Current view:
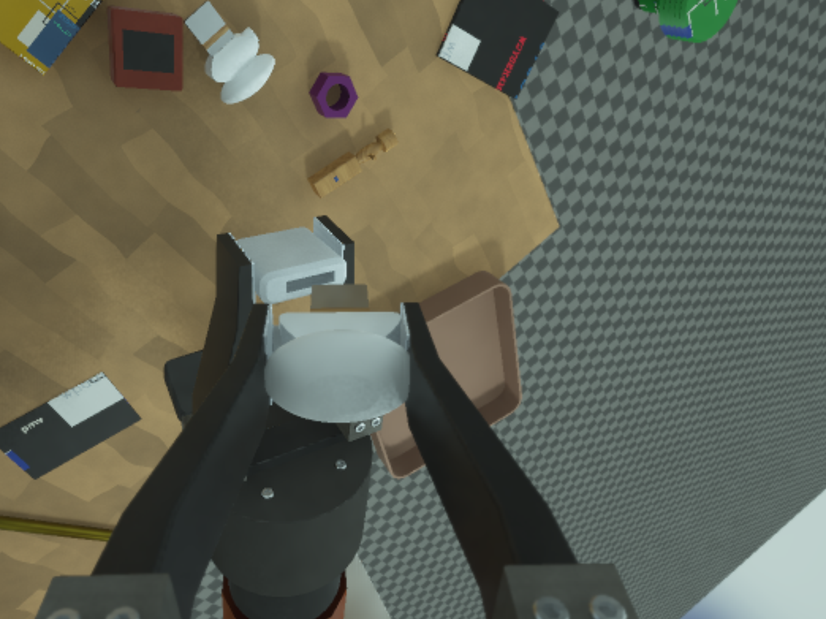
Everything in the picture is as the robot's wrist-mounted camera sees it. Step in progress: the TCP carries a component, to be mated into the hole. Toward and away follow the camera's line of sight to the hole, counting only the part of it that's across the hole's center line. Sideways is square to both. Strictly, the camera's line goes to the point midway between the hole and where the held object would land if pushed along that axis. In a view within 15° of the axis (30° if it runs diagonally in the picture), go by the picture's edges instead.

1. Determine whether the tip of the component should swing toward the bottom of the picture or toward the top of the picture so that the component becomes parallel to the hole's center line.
Down

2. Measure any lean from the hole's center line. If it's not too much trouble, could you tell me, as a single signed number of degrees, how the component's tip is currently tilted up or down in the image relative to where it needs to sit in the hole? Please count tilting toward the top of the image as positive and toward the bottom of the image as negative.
+22°

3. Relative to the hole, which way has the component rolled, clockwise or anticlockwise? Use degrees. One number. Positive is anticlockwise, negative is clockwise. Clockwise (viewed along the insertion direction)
1

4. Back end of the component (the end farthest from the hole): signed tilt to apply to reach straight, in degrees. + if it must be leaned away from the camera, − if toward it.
17°

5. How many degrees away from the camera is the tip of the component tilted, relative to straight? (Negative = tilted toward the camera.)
17°

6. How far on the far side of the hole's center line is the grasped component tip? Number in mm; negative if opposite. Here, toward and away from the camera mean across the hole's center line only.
0.9
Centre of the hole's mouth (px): (311, 281)
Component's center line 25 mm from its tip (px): (340, 333)
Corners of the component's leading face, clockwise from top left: (313, 284), (365, 284), (365, 294), (313, 294)
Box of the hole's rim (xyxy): [286, 270, 335, 293]
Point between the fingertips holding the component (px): (336, 337)
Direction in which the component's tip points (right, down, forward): [-0.03, -0.54, 0.84]
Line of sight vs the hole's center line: 37 degrees
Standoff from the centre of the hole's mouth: 12.3 mm
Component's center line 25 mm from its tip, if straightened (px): (380, 327)
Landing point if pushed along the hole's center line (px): (322, 273)
